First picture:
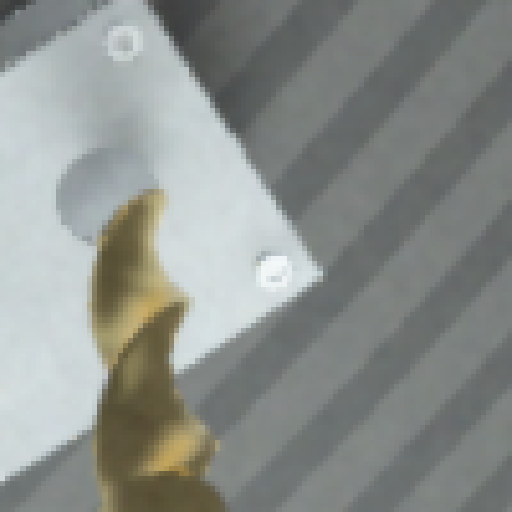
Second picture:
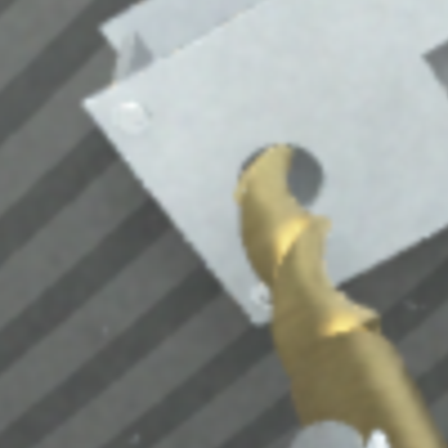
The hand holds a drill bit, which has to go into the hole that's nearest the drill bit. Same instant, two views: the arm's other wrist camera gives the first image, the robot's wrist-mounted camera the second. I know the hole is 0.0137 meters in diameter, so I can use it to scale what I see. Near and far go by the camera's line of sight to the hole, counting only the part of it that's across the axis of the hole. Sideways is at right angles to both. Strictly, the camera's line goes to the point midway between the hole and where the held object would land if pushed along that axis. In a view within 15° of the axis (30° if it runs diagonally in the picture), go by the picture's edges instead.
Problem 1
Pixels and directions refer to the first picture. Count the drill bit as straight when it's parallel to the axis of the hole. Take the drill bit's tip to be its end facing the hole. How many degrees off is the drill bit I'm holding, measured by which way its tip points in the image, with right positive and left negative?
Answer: 10°
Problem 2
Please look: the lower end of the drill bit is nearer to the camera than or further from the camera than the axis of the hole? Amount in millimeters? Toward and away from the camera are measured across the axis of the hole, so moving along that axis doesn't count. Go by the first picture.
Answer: further, 4.0 mm
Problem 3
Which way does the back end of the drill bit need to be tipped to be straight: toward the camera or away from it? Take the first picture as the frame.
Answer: The back end needs to be tipped toward the camera.
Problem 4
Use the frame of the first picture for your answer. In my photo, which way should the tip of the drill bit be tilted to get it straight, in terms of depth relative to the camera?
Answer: Away from the camera
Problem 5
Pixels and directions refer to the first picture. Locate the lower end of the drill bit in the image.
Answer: [132, 222]
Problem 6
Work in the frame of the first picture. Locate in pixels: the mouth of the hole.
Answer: [106, 196]
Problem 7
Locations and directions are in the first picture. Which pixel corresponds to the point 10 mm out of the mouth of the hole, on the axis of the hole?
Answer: [118, 215]
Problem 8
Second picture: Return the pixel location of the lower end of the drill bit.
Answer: [262, 175]
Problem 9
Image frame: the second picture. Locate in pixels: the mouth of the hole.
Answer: [281, 181]
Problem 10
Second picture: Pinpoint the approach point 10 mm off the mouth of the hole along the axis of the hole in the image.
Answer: [283, 212]
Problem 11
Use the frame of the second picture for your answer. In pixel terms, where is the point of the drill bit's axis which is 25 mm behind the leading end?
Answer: [287, 234]
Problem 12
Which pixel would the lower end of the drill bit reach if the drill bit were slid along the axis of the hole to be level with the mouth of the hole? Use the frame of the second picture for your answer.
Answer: [262, 165]
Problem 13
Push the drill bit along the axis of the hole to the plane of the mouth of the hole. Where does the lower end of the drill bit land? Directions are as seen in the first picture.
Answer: [128, 216]
